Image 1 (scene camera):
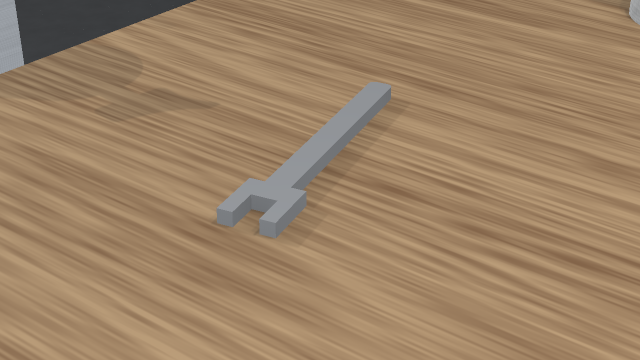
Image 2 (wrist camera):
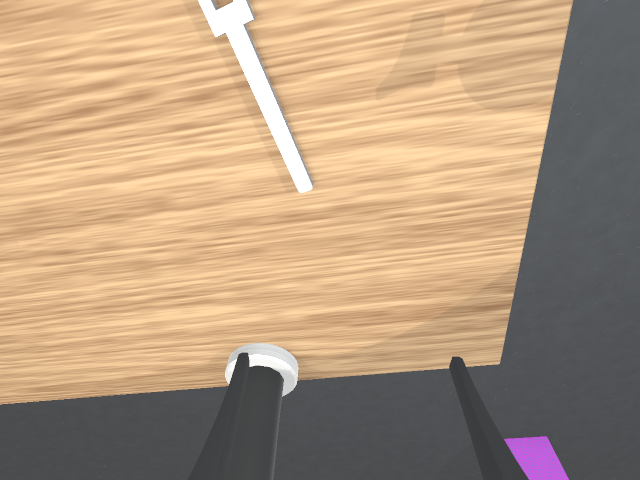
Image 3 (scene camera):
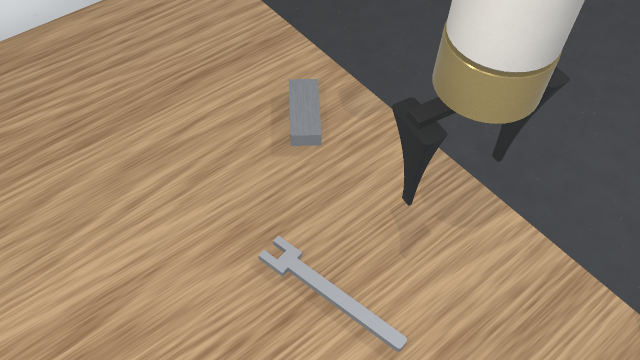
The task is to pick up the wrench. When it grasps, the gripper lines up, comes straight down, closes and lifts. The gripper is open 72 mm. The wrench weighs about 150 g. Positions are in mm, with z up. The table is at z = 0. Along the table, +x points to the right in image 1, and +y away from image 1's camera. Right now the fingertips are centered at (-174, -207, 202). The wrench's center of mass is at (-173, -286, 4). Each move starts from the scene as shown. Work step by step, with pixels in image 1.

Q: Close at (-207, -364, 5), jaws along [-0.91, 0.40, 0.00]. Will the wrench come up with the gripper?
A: Open fingertips: (162, 217) and (311, 254)
Their height above the table: 5 mm
Way in: clear.
Between the pads: nothing. They close 9 mm to the side of it.
Answer: No.

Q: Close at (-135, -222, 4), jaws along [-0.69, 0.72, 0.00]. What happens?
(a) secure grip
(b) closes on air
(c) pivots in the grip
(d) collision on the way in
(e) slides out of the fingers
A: Open fingertips: (340, 82) and (435, 122)
Their height above the table: 4 mm
Way in: clear.
The fingers overlap it by 4 mm from their tips.
Width at the pads: 16 mm
Once gripped, the pads press on it about 15° from head-on.
Weight: about 150 g
Center of mass: (316, 153), 77 mm horizontally from the middle of where it's gripped
That's more twist than the pads can resist.
Answer: c

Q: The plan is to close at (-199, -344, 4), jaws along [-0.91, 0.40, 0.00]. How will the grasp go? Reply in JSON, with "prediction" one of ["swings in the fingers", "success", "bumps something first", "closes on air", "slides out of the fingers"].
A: Open fingertips: (187, 197) and (331, 231)
Their height above the table: 4 mm
Way in: clear.
The fingers overlap it by 4 mm from their tips.
Width at the pads: 28 mm
Once gripped, the pads press on it head-on.
Weight: about 150 g
Center of mass: (316, 153), 63 mm horizontally from the middle of where it's gripped
The pads can hold that.
Answer: {"prediction": "success"}
